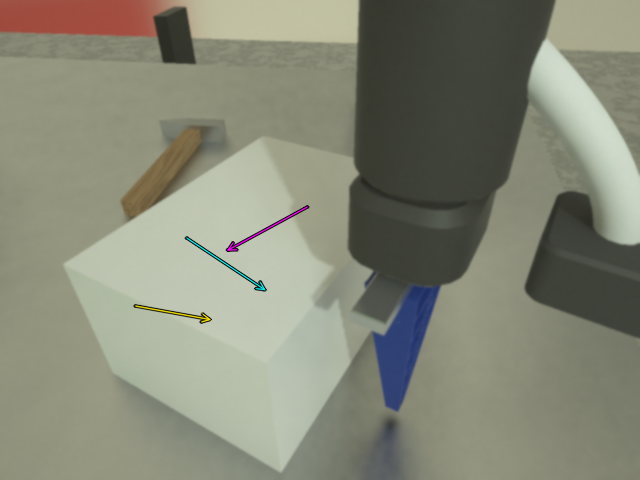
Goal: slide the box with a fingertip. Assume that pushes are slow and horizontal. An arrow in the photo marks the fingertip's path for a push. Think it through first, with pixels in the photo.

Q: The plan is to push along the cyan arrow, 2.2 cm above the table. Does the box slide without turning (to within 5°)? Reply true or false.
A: Center of mass: (270, 270)
Path: (186, 237) to (264, 289)
Looking along the push, its line passes 0.1 cm left of the center of mass.
That leaves almost no lever to turn it.
Answer: true
